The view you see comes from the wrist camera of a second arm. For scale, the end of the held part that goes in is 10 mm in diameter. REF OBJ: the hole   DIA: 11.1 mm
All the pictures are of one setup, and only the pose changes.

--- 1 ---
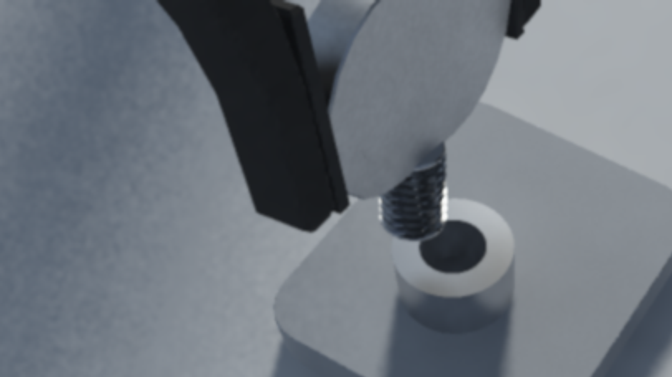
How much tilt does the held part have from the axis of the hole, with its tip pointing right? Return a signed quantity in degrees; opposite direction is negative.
-5.3
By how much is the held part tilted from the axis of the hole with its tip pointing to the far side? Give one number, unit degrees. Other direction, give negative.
-7.7
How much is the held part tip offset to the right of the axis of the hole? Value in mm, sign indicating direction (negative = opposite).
-5.7
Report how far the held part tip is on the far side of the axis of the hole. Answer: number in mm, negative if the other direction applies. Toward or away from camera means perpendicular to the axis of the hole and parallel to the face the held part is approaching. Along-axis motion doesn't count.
-2.7

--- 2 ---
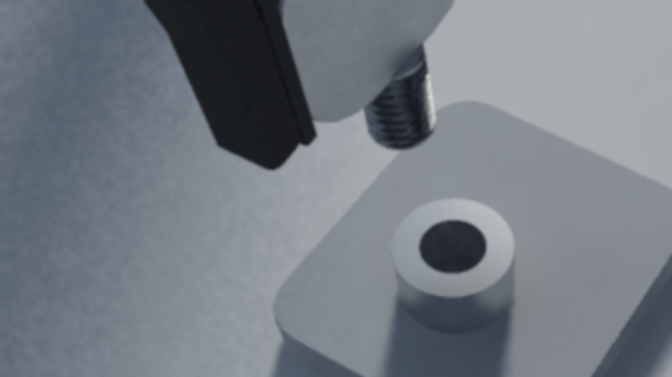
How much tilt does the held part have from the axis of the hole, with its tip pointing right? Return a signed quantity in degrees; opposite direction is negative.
+1.5
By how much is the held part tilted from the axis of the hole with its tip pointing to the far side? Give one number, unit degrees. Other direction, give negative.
+2.0
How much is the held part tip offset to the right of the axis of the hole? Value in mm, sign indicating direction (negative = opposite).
-5.5
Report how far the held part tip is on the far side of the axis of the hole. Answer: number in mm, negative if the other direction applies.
+4.5

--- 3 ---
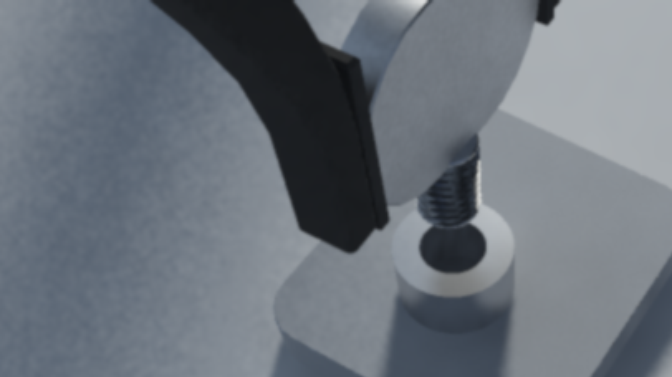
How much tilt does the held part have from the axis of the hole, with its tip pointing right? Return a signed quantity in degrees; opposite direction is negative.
-1.8
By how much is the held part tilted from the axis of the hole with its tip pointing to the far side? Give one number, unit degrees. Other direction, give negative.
-0.4
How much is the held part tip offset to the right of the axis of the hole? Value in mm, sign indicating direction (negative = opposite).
-0.1
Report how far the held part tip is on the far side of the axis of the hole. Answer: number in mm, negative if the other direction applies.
0.0

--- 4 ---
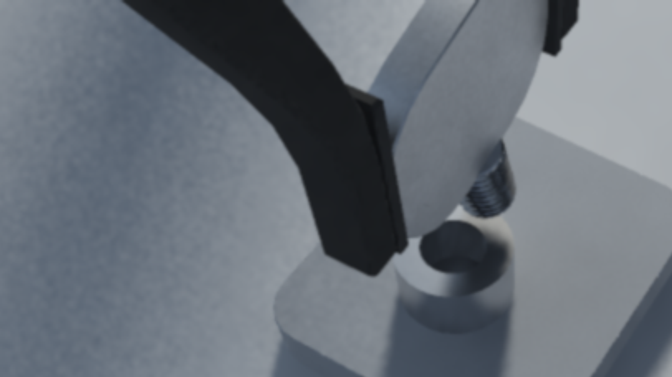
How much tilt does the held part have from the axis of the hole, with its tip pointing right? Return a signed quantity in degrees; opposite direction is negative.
+8.3
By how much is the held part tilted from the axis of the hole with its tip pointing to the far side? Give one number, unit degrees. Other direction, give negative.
+12.1
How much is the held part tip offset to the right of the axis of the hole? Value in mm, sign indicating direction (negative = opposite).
+6.2
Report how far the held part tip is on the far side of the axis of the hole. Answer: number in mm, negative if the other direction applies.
+7.8
